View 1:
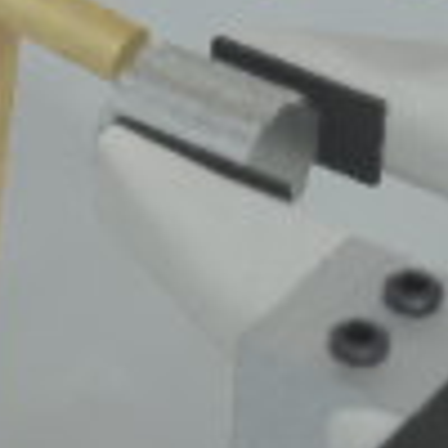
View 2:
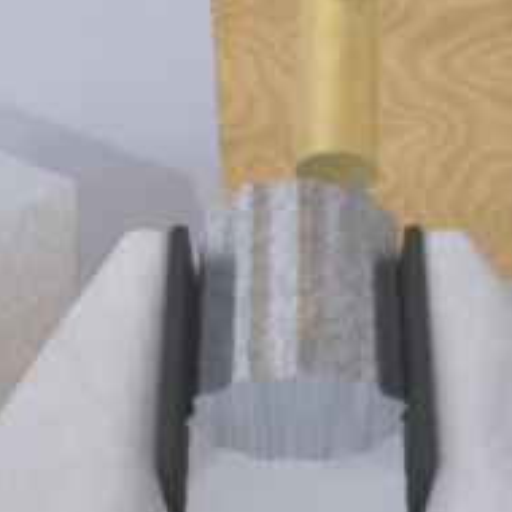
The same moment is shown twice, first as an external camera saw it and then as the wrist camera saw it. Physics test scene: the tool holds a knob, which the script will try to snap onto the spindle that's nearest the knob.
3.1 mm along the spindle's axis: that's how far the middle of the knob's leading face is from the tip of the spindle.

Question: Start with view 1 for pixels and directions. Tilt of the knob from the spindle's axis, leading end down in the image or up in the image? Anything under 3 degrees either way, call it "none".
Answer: Down

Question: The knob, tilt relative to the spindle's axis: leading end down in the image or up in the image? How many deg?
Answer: 5 degrees down

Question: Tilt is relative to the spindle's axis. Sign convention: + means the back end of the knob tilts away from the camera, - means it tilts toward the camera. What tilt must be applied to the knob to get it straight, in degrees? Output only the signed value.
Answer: +2

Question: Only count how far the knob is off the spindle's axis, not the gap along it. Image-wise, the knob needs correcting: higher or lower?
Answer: Higher

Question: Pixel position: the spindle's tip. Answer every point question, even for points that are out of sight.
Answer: (131, 57)

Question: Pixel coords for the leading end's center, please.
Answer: (137, 115)

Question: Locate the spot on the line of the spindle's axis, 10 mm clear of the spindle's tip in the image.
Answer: (222, 105)

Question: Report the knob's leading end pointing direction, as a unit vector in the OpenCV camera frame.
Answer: [-0.73, -0.34, 0.60]

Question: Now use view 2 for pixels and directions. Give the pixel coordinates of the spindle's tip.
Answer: (336, 173)

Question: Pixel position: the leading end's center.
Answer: (297, 235)

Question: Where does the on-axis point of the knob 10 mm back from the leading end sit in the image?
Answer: (297, 361)

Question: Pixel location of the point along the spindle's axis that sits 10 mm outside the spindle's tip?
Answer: (333, 304)

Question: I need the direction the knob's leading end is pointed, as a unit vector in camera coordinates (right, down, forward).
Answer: [0.00, -0.70, 0.71]

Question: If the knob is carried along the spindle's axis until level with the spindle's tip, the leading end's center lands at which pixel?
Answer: (299, 197)

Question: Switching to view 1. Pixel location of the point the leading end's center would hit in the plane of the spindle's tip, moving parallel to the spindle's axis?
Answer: (109, 100)

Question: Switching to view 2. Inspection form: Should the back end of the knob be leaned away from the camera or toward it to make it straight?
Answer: The back end should be leaned 5° away from the camera.

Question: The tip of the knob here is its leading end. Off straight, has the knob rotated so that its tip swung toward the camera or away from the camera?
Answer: Away from the camera
